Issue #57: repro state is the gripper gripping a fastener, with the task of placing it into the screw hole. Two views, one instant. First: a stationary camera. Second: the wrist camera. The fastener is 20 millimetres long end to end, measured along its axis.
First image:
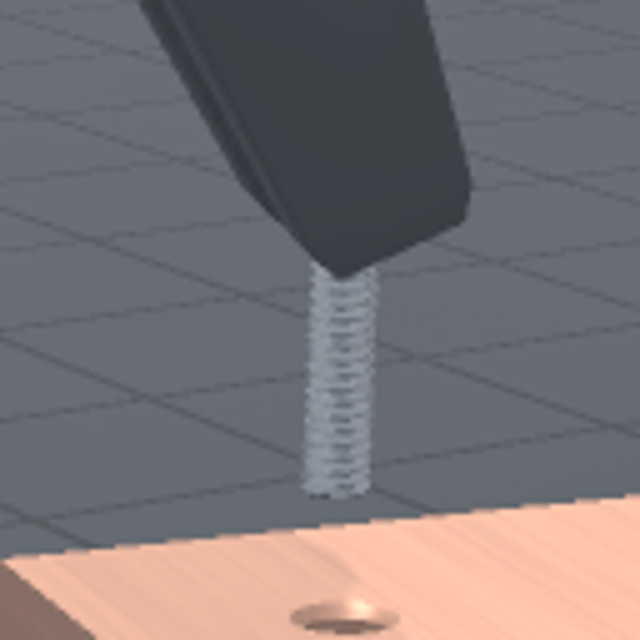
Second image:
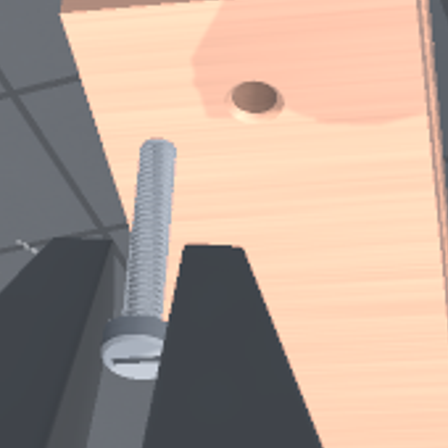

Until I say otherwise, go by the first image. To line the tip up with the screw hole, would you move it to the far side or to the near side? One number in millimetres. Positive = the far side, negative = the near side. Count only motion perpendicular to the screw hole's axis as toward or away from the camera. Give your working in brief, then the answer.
The first image: tip at (335, 491), screw hole at (344, 618)
The second image: tip at (158, 149), screw hole at (254, 102)
Let g be the gap along the axis, d the offset away from the first image's camera, and s the offset to the right in the first image
s ≈ -0.5 mm
In the first image it looks 5.3 mm out along the axis: 0.96 g + 0.28 d = 5.3
In the second image it looks -7.3 mm across the axis (right is positive): 0.98 d - 0.19 s = -7.3
Solving: g = 7.7 mm, d = -7.5 mm
=> 7.5
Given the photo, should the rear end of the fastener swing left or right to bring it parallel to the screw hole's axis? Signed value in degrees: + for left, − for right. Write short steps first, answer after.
Tip at (335, 491)
10 mm back along its center line: (344, 260)
If it were straight, that would be at (337, 261)
The difference has a component of 7.8 px right
At about 23.63 px/mm, that's 7.8 / 23.63 = 0.3 mm
Its rear end leans asin(0.3 / 10) = 2° that way, so its tip points left
=> 2
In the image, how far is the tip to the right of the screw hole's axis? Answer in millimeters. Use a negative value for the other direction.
-0.5
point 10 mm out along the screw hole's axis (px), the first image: (346, 396)
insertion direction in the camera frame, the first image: [0.00, 0.99, 0.17]
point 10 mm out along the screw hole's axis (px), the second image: (247, 193)
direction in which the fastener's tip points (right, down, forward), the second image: [0.06, -0.82, 0.56]
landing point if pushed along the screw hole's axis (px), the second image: (167, 79)
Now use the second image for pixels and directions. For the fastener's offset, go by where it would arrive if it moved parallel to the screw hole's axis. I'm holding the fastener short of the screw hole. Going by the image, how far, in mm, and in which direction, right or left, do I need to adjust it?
7.3 mm, right
